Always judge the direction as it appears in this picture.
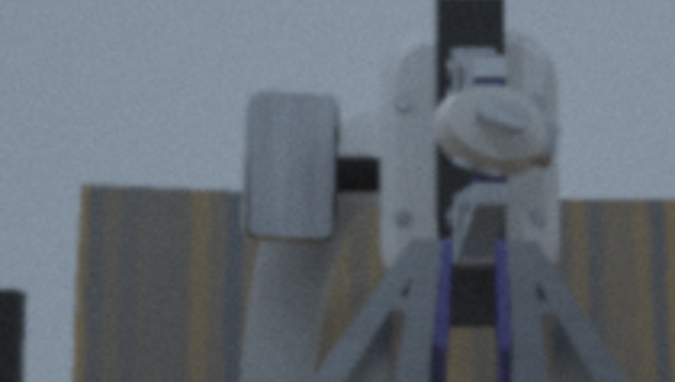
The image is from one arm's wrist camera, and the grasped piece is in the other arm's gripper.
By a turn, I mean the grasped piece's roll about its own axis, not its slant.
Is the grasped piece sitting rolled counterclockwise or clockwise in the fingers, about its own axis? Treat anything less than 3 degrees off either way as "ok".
clockwise

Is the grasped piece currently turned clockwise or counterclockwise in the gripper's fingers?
clockwise
